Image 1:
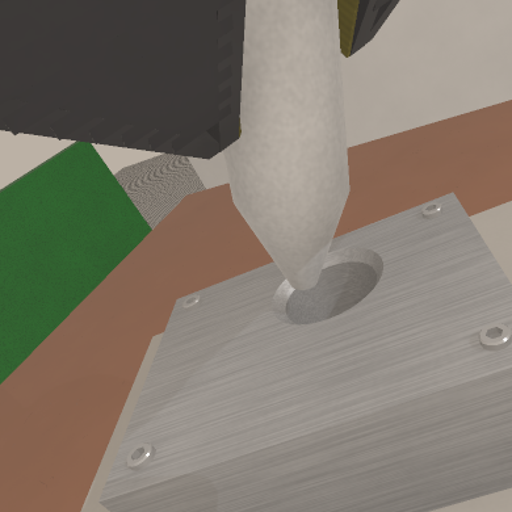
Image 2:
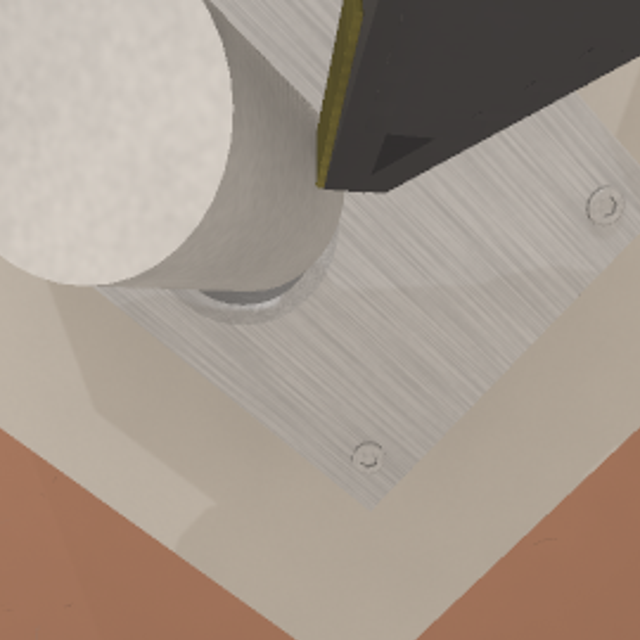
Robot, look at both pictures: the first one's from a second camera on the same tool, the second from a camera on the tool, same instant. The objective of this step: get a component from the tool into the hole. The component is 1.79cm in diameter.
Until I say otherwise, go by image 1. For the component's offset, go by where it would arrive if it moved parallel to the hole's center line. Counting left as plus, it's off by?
3.5 mm

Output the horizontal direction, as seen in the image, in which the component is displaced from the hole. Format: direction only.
left

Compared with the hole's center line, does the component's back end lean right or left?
Right

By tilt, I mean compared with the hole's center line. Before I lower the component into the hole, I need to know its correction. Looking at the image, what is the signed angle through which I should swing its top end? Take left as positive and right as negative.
18°

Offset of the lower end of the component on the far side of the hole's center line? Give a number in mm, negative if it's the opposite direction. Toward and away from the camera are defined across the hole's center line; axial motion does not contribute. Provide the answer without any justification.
-4.6

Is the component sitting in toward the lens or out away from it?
in

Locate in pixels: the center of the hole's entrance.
(326, 283)

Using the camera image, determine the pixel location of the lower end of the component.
(304, 283)

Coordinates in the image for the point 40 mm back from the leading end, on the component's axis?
(267, 10)

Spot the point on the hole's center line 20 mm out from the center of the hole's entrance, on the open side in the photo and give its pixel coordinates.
(277, 187)

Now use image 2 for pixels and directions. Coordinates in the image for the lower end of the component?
(287, 206)

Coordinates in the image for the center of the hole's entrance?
(241, 225)

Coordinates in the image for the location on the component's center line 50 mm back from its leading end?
(86, 118)

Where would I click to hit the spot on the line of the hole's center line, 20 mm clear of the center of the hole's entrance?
(237, 250)

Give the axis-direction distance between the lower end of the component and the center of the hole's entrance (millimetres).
4.6 mm

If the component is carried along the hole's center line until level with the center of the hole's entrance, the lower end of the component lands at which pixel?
(286, 202)

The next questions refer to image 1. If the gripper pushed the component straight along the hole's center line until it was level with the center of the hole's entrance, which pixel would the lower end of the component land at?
(315, 303)

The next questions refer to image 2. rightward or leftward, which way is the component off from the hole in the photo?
rightward

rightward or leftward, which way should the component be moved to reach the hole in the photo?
leftward
